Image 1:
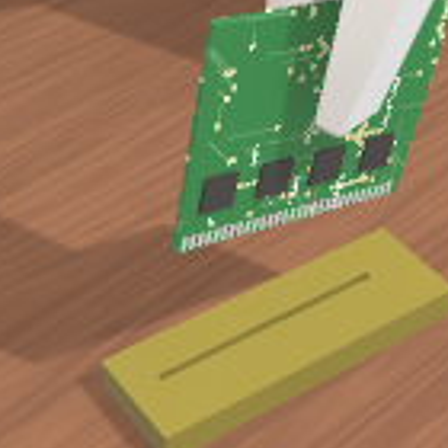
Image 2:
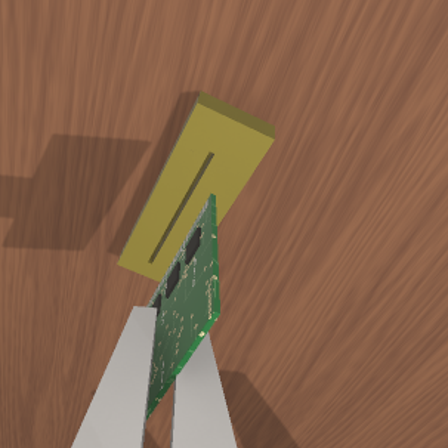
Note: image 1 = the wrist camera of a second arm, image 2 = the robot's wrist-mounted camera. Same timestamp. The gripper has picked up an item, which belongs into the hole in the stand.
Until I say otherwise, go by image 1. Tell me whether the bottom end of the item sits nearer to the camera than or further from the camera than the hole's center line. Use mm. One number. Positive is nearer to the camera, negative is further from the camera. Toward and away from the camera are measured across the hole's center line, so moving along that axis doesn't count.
-1.0
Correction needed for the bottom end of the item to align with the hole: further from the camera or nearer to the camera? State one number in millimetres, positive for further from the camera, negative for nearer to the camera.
-1.0
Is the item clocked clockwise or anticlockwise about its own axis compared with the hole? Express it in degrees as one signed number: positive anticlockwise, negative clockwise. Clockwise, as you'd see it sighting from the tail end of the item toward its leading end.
-1
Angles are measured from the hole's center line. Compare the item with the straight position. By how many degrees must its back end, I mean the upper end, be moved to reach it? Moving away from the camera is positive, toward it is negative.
-4°
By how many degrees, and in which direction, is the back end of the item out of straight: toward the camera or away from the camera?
4°, away from the camera
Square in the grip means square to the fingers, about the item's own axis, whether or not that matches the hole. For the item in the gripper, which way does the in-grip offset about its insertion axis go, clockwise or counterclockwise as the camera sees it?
clockwise
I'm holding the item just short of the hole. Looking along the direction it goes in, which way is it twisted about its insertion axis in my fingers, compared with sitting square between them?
Clockwise
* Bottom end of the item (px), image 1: (289, 219)
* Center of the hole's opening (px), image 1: (268, 323)
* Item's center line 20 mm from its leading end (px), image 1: (308, 144)
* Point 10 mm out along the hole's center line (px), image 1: (269, 293)
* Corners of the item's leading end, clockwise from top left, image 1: (174, 249), (387, 189), (392, 193), (178, 253)
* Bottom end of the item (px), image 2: (171, 266)
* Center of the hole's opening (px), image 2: (177, 213)
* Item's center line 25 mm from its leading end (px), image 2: (167, 317)
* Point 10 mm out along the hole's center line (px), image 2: (173, 230)
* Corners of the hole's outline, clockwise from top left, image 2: (208, 153), (213, 155), (152, 263), (148, 261)
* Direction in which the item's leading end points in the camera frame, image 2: [0.05, -0.56, 0.83]
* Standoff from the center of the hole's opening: 31.7 mm
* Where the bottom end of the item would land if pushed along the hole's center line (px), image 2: (185, 208)
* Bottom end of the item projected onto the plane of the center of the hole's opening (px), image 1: (286, 321)
